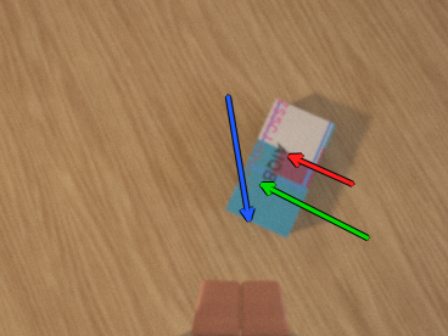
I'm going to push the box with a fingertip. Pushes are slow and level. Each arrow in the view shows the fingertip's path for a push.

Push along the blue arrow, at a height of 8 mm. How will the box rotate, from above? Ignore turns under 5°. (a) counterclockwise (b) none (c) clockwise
a
